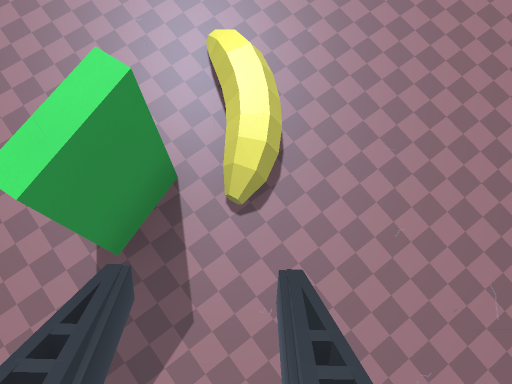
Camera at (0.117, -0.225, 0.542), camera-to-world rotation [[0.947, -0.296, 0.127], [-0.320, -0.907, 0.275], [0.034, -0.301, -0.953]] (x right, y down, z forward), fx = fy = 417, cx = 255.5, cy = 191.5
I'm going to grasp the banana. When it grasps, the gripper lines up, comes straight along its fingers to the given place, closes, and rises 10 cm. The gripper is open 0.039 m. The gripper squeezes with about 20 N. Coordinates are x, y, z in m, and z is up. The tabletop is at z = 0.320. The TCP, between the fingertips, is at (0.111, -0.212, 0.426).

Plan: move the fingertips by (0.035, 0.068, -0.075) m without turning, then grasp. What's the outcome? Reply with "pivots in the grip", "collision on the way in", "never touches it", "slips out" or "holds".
never touches it

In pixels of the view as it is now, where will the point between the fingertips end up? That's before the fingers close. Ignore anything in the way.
(246, 143)

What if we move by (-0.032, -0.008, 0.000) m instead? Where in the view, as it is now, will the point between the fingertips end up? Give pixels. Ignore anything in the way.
(93, 355)

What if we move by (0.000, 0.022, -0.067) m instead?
(203, 250)

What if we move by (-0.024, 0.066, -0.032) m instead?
(101, 144)

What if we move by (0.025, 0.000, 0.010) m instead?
(295, 249)

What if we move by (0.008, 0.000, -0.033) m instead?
(234, 285)

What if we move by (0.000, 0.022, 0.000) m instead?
(183, 208)

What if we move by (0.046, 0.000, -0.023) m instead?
(342, 246)

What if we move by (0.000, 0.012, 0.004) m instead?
(191, 239)
